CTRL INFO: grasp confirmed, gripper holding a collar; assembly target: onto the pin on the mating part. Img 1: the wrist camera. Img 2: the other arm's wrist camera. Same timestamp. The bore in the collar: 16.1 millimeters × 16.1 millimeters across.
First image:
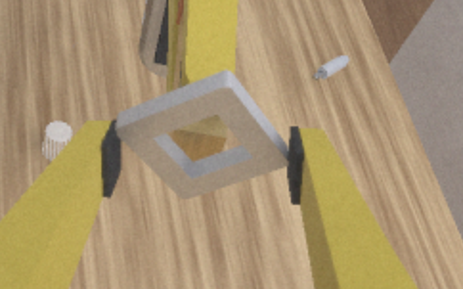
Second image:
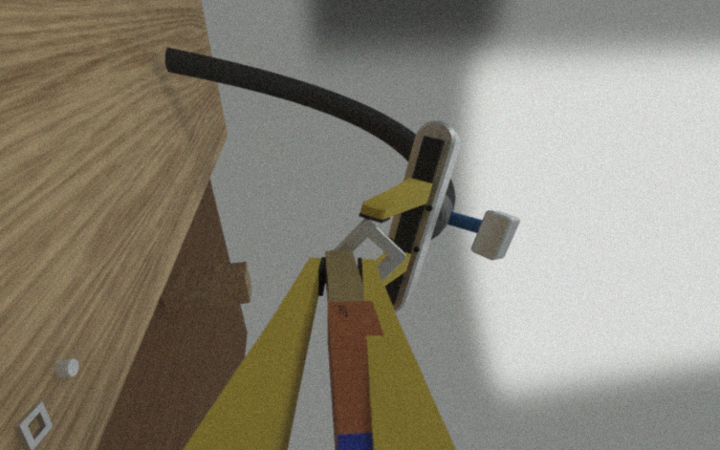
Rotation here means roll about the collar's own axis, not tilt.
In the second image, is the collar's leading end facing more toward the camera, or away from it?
Toward

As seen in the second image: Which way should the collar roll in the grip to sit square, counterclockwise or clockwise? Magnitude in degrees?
Counterclockwise, 31 degrees
